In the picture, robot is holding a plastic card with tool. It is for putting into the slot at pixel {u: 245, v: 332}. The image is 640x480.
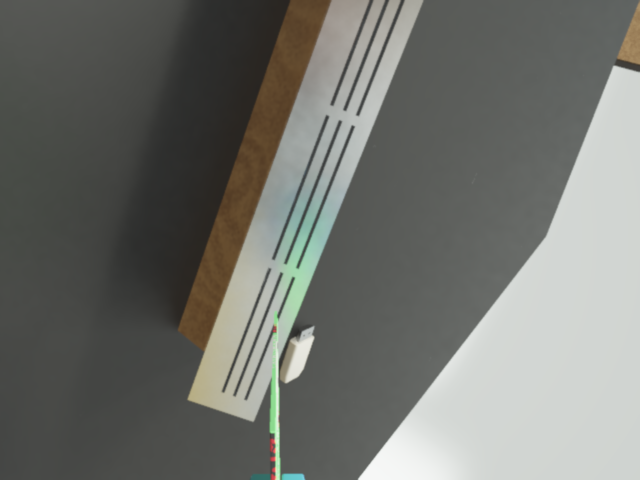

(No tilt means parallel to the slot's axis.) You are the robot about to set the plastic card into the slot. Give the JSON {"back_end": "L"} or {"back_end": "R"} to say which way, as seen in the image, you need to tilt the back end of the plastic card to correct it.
{"back_end": "L"}

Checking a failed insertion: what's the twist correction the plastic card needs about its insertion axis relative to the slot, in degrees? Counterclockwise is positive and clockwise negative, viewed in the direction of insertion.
-21.1°

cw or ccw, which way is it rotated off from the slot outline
ccw

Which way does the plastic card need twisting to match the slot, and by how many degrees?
Clockwise, 21.1°

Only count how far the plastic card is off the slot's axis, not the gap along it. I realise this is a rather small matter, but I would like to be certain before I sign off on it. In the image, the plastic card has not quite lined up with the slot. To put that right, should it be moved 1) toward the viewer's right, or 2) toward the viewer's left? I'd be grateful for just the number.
2

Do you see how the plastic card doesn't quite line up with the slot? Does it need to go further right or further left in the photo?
It needs to go further left.

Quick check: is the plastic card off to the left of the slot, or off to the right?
It's off to the right.

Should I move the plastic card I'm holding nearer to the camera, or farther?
I should move it nearer.

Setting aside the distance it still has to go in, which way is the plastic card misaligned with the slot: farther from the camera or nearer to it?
Farther

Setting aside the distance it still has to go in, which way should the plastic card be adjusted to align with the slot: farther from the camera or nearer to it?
Nearer

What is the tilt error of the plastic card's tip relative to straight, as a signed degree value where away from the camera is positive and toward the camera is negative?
+10.8°
